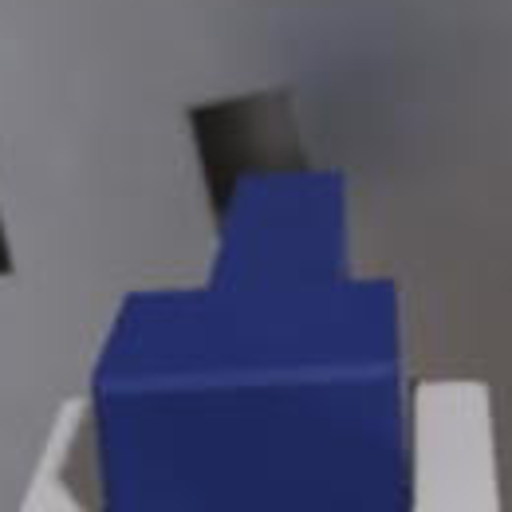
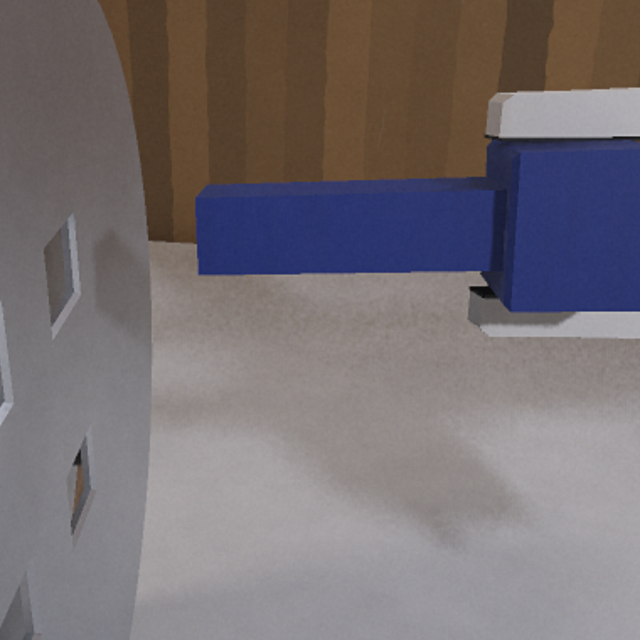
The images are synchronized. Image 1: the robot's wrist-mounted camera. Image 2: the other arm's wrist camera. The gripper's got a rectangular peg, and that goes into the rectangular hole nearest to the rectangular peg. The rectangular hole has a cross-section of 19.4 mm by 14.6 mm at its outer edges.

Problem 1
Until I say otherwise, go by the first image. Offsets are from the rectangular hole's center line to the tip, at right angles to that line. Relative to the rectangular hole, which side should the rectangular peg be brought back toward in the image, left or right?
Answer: Left
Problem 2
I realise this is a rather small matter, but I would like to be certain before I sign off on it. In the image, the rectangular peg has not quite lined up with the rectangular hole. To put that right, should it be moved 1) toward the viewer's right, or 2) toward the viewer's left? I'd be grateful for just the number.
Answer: 2
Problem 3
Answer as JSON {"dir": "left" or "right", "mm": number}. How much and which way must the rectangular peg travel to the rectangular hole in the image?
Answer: {"dir": "left", "mm": 8.4}
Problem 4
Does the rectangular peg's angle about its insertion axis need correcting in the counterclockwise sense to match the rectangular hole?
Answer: Yes.
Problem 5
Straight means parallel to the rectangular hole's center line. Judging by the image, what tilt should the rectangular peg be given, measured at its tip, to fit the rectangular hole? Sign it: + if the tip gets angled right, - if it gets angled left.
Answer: 2°
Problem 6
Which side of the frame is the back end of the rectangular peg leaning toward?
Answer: Right
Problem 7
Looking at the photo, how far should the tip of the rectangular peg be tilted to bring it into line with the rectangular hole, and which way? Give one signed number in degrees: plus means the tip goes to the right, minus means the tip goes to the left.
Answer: 2°
